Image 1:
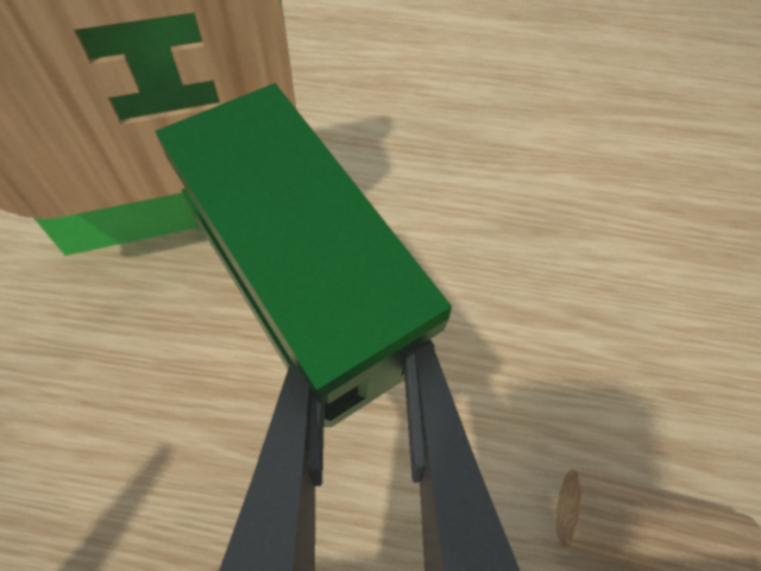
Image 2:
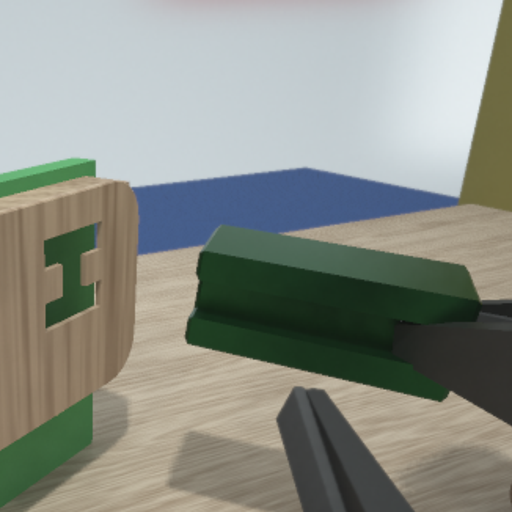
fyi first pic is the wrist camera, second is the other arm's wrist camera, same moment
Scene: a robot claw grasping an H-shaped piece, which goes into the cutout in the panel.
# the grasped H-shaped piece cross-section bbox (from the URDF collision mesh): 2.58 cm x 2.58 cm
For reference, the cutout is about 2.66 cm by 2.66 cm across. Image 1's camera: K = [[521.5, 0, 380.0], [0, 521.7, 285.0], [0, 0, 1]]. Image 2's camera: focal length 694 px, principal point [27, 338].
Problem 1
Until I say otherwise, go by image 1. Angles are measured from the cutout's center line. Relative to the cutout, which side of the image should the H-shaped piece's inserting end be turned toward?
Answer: Right
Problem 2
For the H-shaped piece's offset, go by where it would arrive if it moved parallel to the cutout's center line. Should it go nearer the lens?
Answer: No
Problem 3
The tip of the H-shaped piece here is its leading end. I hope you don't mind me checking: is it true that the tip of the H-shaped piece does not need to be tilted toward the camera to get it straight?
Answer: Yes
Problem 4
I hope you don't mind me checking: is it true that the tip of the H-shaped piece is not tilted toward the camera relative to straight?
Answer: No
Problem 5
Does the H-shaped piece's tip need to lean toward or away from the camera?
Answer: It needs to lean away from the camera.
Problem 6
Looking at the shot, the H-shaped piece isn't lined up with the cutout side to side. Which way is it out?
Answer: Right
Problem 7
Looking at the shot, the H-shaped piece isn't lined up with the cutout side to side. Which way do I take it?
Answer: Left
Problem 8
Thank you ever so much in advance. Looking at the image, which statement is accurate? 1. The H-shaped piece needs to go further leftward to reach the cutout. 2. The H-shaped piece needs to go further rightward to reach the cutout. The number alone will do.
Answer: 1
